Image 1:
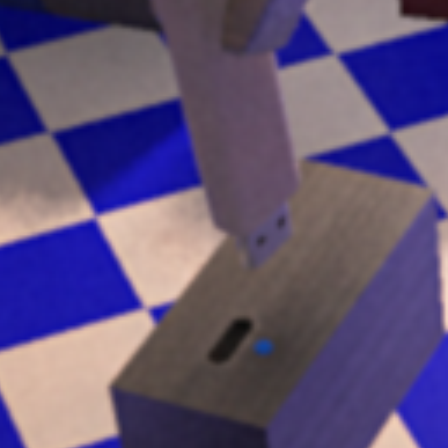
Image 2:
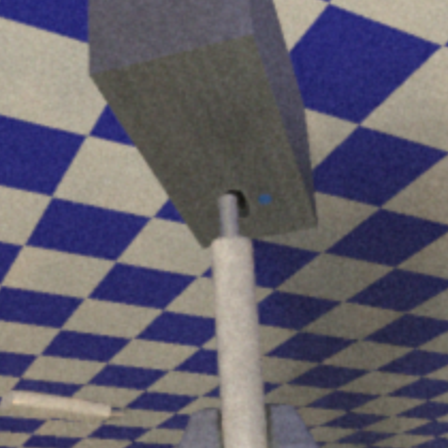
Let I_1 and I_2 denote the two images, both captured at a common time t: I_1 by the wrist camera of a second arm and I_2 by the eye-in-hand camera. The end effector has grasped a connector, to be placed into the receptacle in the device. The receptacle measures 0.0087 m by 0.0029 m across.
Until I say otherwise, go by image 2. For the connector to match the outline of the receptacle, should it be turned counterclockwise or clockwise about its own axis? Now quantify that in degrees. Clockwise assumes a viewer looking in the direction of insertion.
counterclockwise, 13 degrees

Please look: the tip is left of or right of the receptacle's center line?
left

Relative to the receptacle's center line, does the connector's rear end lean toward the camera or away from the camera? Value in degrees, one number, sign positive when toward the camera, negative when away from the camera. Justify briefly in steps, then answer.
Tip at (228, 206)
30 mm back along its center line: (243, 414)
If it were straight, that would be at (242, 409)
The difference has a component of 6.5 px away from the camera
At about 2.16 px/mm, that's 6.5 / 2.16 = 3.0 mm
Its rear end leans asin(3.0 / 30) = 6° that way, so its tip points toward the camera
Answer: -6

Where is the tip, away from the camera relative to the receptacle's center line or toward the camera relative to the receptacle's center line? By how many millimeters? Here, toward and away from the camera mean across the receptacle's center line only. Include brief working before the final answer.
Image 2: tip at (228, 206), receptacle at (238, 203)
Image 1: tip at (267, 248), receptacle at (230, 340)
Let g be the gap along the axis, d the offset away from image 2's camera, and s the offset to the right in image 2
s ≈ -1.6 mm
In image 2 it looks 0.3 mm out along the axis: 0.86 g + 0.52 d = 0.3
In image 1 it looks 10.0 mm out along the axis: 0.77 g - 0.45 d - 0.46 s = 10.0
Solving: g = 6.3 mm, d = -9.8 mm
Answer: toward, 9.8 mm
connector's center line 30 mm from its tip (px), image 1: (220, 42)
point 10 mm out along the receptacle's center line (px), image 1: (220, 273)
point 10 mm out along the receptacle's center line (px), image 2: (242, 260)
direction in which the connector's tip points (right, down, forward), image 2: [-0.06, -0.97, 0.25]
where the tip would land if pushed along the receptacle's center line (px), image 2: (225, 168)
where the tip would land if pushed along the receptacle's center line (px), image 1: (273, 290)

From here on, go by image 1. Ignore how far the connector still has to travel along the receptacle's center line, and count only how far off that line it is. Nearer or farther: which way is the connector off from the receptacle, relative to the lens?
Farther

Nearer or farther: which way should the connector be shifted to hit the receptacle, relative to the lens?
Nearer
